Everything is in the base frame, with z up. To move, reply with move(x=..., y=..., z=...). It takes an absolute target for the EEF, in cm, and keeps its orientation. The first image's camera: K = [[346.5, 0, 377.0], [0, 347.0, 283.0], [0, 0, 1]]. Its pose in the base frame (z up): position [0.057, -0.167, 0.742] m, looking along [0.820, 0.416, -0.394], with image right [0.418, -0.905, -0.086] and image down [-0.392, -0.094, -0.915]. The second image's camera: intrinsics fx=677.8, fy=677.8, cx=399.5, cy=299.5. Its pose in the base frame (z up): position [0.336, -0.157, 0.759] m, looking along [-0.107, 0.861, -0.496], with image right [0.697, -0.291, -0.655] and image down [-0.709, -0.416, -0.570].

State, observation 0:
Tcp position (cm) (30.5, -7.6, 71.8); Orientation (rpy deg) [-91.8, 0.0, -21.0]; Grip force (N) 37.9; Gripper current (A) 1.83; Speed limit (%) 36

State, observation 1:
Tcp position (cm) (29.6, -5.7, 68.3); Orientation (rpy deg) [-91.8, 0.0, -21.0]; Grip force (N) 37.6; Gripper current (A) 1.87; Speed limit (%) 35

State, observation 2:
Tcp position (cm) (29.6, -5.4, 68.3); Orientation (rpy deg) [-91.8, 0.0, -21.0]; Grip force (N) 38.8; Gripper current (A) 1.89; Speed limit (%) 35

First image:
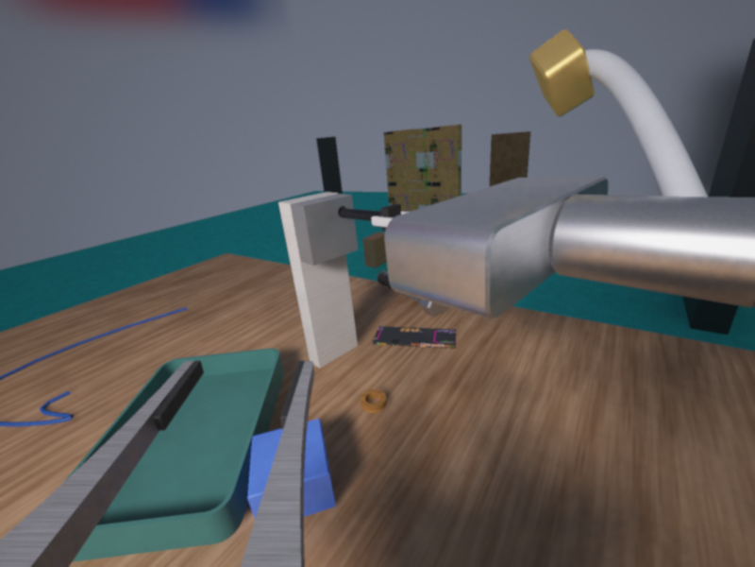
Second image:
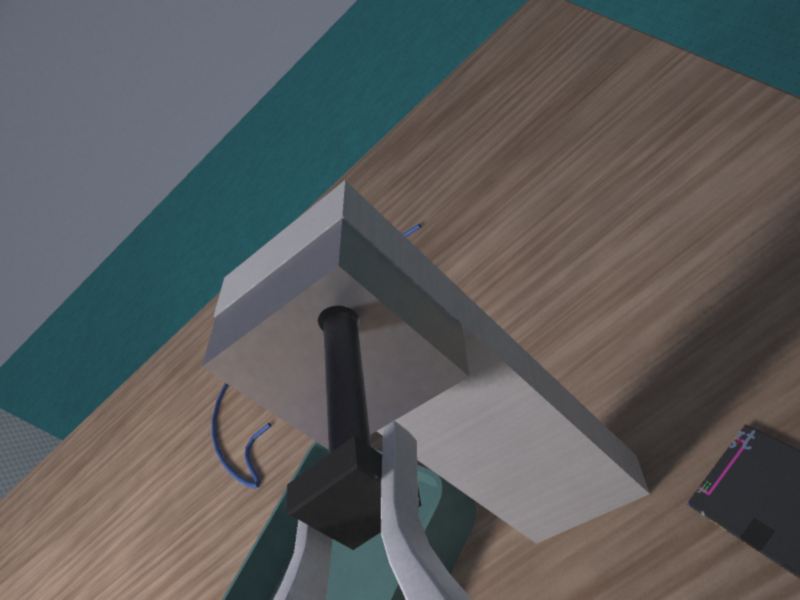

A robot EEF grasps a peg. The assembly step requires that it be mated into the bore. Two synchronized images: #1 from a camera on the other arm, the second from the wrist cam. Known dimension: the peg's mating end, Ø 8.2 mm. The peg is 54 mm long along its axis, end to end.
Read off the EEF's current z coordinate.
68.3 cm
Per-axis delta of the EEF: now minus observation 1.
(0.0, 0.3, 0.0)
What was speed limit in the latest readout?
35%
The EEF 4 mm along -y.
move(x=29.6, y=-5.8, z=68.3)
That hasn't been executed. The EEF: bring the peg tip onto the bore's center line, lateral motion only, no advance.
move(x=29.6, y=-5.4, z=68.4)
